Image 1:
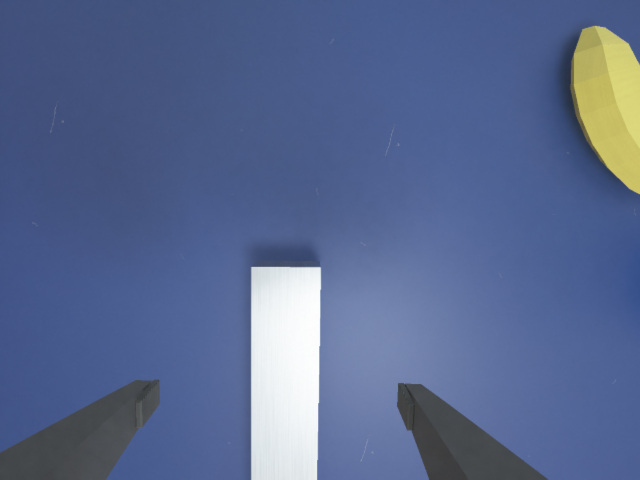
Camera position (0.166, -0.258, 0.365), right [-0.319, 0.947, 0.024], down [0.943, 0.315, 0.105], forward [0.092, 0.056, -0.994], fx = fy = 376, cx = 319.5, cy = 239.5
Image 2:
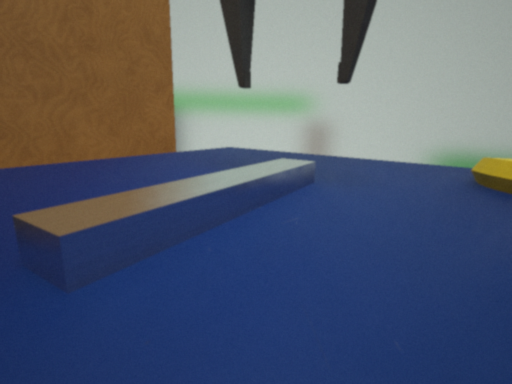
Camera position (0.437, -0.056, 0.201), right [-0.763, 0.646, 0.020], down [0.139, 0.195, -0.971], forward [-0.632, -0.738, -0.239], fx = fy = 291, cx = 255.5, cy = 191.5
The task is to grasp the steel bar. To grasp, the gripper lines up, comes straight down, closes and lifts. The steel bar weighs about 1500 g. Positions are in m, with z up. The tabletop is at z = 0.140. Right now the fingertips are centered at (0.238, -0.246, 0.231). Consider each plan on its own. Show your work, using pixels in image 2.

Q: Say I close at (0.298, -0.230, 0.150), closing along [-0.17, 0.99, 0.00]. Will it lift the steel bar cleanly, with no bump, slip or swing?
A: Open fingertips: (209, 179) and (294, 197)
Their height above the table: 0.010 m
Way in: clear.
The fingers overlap it by 0.012 m from their tips.
Width at the pads: 0.038 m
Once gripped, the pads press on it about 10° from head-on.
Weight: about 1500 g
Center of mass: (229, 191), 0.023 m horizontally from the middle of where it's gripped
That's more twist than the pads can resist.
Answer: No

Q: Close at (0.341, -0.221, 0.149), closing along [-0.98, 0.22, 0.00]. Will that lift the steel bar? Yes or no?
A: Open fingertips: (133, 207) and (261, 193)
Their height above the table: 0.009 m
Way in: a finger hits the steel bar at (261, 175).
Answer: No
